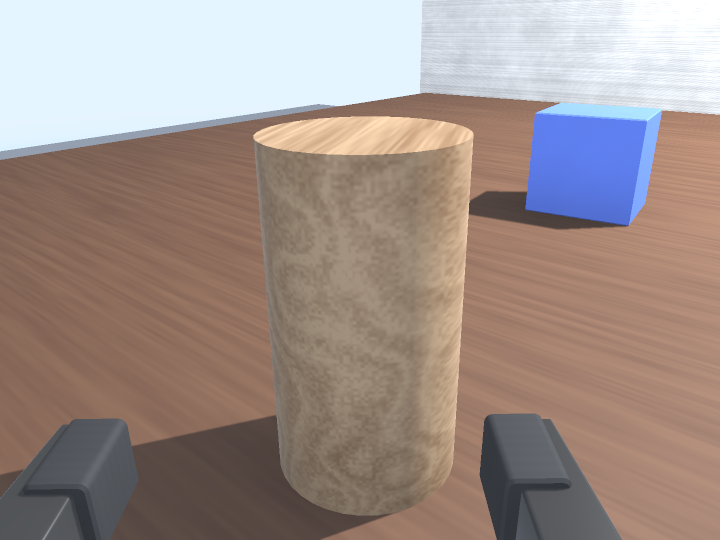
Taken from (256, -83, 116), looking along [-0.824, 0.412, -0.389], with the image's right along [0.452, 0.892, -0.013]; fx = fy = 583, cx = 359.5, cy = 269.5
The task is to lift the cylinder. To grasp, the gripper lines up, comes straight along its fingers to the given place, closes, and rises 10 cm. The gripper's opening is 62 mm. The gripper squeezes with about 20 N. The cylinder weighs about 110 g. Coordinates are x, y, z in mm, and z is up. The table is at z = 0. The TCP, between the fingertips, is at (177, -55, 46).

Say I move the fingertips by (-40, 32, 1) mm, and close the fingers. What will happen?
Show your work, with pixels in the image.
Open fingertips: (242, 315) and (484, 312)
Their height above the table: 48 mm
Way in: clear.
The fingers overlap it by 20 mm from their tips.
Width at the pads: 48 mm
Once gripped, the pads press on it about 10° from head-on.
Weight: about 110 g
Center of mass: (365, 309)
The pads can hold that.
Answer: It's held firmly, and lifts cleanly.

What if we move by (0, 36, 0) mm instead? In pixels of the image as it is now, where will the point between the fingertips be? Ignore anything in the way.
(472, 393)
